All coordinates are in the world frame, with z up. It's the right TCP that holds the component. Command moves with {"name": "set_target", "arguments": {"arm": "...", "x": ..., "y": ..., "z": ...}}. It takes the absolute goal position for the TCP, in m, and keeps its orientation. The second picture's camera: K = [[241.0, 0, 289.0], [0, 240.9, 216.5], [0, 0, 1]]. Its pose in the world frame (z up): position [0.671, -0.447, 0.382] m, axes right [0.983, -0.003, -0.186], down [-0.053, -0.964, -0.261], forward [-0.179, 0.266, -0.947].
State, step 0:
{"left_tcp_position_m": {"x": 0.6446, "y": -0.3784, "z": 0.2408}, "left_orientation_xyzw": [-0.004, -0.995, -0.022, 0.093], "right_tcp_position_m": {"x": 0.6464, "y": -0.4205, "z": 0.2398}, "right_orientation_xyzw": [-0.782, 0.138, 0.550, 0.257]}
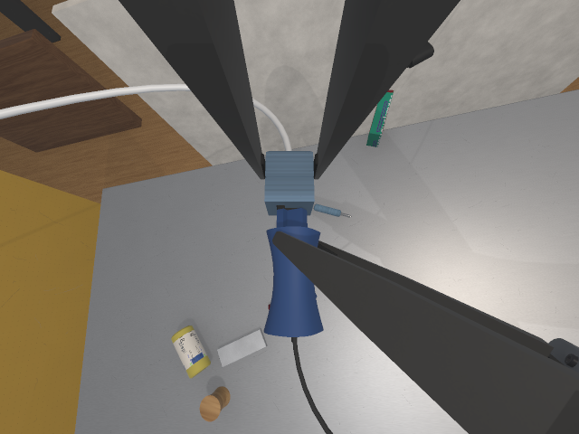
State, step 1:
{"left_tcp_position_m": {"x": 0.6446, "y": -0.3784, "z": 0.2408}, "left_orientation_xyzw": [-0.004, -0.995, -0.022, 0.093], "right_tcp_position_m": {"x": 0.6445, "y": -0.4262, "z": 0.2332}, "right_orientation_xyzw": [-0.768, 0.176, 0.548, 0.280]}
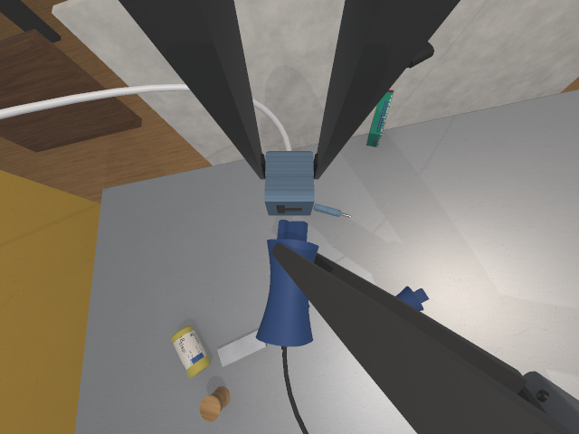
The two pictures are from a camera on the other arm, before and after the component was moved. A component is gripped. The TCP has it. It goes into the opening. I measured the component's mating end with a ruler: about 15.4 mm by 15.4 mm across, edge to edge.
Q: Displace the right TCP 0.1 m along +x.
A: {"name": "set_target", "arguments": {"arm": "right", "x": 0.7445, "y": -0.4262, "z": 0.2332}}

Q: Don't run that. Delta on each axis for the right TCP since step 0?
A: {"x": -0.0019, "y": -0.0057, "z": -0.0066}

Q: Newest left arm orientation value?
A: [-0.004, -0.995, -0.022, 0.093]

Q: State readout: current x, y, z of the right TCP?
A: {"x": 0.6445, "y": -0.4262, "z": 0.2332}
